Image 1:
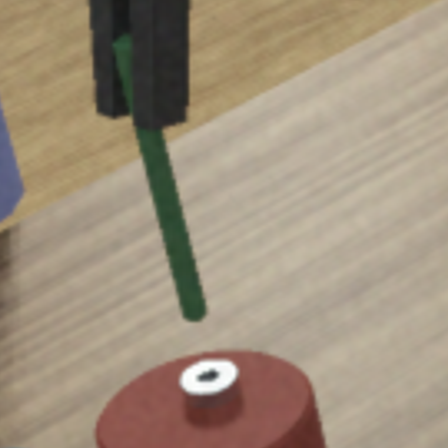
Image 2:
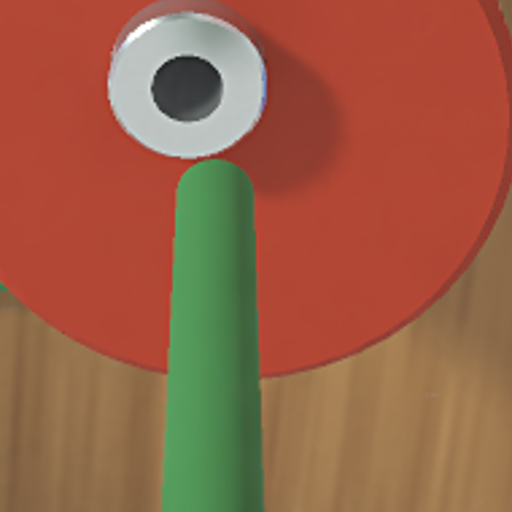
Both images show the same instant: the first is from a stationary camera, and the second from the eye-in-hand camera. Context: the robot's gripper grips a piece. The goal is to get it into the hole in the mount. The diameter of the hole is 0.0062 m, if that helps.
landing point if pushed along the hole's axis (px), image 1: (212, 381)
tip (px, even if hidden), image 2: (215, 189)
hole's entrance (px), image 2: (187, 89)
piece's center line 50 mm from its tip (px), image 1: (148, 129)
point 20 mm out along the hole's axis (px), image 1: (190, 305)
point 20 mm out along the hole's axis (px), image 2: (183, 187)
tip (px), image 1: (196, 317)
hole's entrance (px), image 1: (208, 376)
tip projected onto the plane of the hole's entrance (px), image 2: (216, 100)
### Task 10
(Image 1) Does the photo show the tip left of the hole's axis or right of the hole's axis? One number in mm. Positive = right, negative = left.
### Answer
0.5
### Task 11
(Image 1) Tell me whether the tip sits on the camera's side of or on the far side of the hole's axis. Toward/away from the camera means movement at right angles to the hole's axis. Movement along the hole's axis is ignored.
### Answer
camera's side
